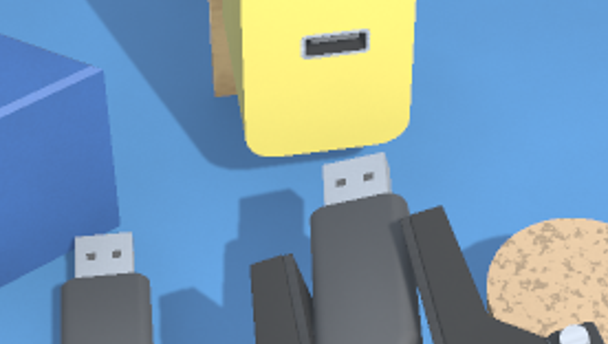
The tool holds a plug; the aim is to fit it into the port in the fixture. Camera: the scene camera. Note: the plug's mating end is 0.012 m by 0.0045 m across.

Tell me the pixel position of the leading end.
[355, 165]
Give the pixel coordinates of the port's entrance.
[335, 44]
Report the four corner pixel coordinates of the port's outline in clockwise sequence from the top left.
[304, 38], [366, 31], [366, 49], [304, 56]
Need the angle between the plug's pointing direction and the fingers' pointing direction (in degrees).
8°
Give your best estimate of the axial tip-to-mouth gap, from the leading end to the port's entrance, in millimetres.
27.0 mm
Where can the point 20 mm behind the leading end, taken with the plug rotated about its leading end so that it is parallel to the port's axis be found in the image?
[377, 249]
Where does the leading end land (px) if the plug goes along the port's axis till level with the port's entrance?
[330, 65]
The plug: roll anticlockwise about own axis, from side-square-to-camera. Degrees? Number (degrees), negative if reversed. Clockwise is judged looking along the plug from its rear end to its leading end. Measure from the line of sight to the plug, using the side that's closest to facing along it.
12
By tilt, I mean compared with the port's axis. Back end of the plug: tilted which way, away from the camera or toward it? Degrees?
Toward the camera, 4°
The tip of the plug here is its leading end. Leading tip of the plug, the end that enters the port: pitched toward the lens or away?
Away
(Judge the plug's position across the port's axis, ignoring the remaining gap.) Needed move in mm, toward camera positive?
5.5 mm
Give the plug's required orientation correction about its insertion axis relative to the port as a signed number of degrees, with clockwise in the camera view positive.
15°
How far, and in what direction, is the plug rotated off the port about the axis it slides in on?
15 degrees counterclockwise
